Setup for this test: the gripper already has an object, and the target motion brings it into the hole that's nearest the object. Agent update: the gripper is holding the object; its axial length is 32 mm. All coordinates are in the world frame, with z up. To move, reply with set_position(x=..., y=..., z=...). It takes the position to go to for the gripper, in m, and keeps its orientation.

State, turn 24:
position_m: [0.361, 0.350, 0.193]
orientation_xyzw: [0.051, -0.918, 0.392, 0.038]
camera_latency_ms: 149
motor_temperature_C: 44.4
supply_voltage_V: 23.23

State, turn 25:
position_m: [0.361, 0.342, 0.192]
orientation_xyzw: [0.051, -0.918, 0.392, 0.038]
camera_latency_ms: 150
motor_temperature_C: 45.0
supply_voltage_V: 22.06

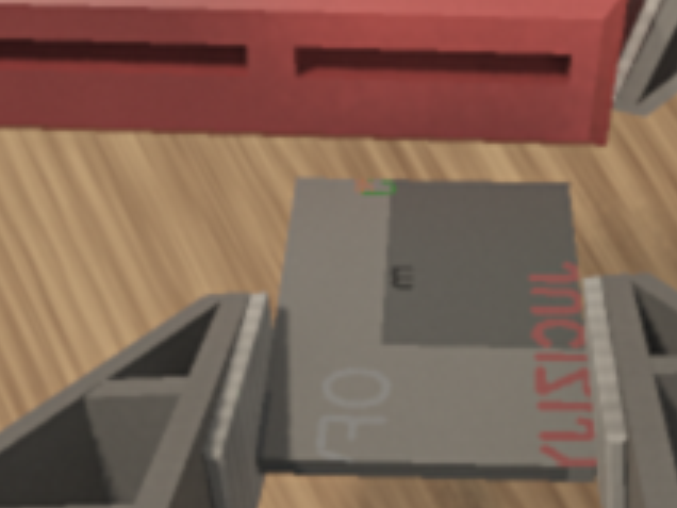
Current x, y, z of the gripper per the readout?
[0.361, 0.342, 0.192]

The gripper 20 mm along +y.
set_position(x=0.361, y=0.362, z=0.192)

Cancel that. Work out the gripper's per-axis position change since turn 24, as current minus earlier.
[0.000, -0.008, -0.001]
